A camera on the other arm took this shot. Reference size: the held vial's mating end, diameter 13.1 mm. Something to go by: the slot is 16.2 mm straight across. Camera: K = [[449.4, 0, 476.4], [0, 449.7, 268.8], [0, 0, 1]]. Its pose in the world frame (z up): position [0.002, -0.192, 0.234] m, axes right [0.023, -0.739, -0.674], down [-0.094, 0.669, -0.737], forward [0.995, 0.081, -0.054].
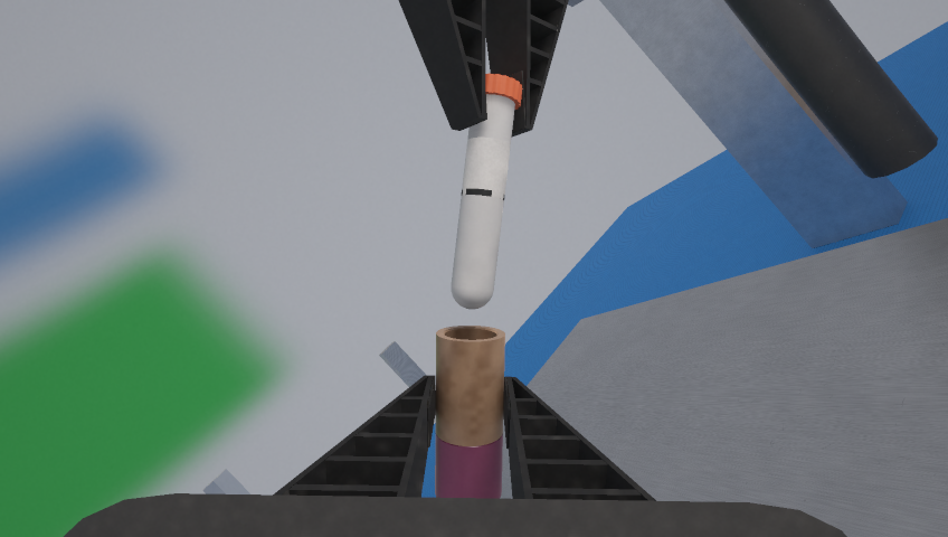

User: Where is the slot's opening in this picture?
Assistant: [470, 332]

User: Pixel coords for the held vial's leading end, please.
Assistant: [470, 308]

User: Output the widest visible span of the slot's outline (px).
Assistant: 52 px

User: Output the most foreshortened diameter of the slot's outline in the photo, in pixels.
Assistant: 12 px

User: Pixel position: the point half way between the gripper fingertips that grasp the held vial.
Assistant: [492, 129]

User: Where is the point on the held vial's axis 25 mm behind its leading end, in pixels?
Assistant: [479, 227]

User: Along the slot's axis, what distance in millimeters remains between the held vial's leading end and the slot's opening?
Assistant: 7.9 mm

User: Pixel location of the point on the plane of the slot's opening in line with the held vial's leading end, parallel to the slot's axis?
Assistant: [469, 334]

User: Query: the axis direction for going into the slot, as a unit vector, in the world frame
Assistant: [0.00, 0.69, -0.73]

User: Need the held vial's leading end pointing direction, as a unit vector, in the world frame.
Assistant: [-0.09, 0.75, -0.66]

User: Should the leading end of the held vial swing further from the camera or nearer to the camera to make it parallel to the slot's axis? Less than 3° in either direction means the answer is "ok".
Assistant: Further

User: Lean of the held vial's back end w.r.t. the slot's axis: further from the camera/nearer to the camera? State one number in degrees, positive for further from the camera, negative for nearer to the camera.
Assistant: 4.9

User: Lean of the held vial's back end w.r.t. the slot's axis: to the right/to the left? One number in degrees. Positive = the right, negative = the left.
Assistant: 5.7

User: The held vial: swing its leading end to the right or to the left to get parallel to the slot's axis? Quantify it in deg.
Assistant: Right, 5.7°
